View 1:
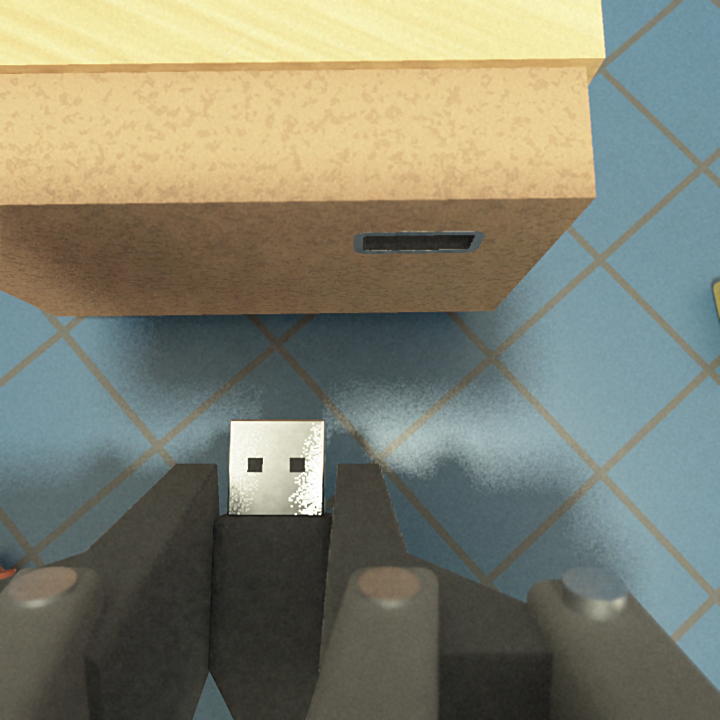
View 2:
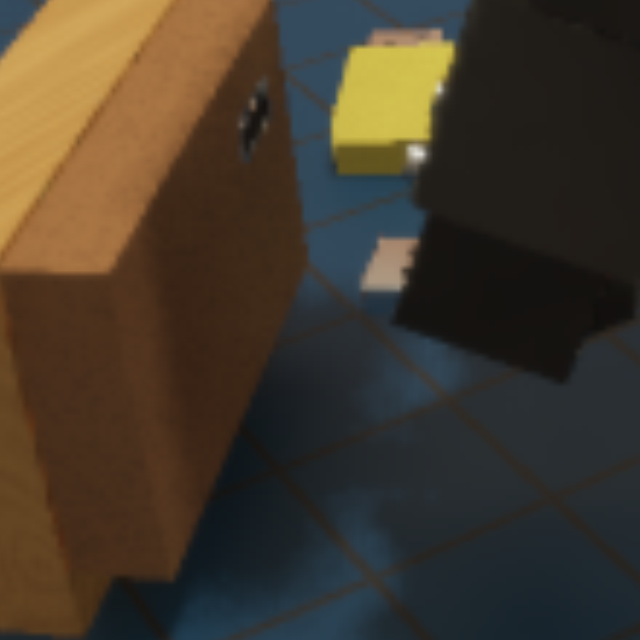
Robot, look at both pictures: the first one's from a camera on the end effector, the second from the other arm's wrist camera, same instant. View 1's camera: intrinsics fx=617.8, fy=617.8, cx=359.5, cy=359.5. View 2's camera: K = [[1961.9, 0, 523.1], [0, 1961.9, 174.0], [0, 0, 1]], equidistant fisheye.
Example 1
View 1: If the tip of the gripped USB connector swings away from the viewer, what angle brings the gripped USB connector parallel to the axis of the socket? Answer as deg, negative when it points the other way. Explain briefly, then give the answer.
If it were straight, the gripped USB connector would be seen about 86° from end-on
It's seen about 87° from end-on
Its back end leans 87 - 86 = 1° away from the viewer, so its tip points toward the viewer
So: 1
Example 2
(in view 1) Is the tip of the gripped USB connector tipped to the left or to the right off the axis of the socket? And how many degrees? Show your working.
Tip at (279, 420)
30 mm back along its center line: (274, 665)
If it were straight, that would be at (277, 665)
The difference has a component of 3.2 px to the left
At about 8.18 px/mm, that's 3.2 / 8.18 = 0.4 mm
Its back end leans asin(0.4 / 30) = 1° that way, so its tip points to the right
So: 1° right
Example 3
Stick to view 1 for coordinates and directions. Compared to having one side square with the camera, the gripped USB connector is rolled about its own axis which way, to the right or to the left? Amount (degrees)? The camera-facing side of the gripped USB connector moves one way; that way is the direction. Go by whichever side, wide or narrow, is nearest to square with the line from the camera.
7° left
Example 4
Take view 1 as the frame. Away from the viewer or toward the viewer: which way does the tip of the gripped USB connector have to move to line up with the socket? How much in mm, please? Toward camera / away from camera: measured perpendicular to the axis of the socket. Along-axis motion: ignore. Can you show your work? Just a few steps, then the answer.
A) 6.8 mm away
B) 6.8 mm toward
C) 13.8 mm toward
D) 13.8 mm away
View 1: tip at (279, 420), socket at (417, 242)
View 2: tip at (371, 274), socket at (254, 119)
Let g be the gap along the axis, d the offset away from view 1's camera, and s the offset to the right in view 1
s ≈ -17.0 mm
In view 1 it looks 21.9 mm out along the axis: 0.94 g + 0.33 d + 0.04 s = 21.9
In view 2 it looks 20.1 mm across the axis (down is positive): 0.89 d - 0.46 s = 20.1
Solving: g = 19.2 mm, d = 13.8 mm
So: C
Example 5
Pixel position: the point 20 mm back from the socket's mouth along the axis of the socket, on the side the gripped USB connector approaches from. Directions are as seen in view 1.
(422, 418)
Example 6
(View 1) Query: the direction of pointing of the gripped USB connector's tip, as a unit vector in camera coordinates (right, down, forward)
[0.00, -0.99, 0.16]
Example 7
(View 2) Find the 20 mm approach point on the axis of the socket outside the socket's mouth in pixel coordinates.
(395, 122)
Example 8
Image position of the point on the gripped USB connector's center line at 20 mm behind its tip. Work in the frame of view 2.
(521, 280)
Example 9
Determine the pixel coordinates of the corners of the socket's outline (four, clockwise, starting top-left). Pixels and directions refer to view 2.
(264, 83), (268, 114), (245, 157), (240, 126)
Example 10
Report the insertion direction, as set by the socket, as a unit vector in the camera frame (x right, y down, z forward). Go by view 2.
[-0.99, -0.02, 0.16]
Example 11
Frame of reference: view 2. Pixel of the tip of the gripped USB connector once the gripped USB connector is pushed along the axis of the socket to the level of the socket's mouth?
(233, 269)
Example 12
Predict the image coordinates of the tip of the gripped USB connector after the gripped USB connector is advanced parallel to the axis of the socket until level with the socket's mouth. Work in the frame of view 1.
(280, 278)
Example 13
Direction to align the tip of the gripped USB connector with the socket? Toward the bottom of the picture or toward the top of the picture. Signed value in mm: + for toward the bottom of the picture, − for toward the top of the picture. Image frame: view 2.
-20.4
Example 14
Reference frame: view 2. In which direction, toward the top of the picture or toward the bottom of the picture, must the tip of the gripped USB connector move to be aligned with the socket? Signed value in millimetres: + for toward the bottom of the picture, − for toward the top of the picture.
-20.4
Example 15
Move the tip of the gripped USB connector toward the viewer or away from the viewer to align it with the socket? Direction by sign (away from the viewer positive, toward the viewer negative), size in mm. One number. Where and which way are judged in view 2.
7.8
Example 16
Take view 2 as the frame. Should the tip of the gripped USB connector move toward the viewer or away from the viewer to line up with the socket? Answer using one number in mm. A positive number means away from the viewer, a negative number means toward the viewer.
7.8
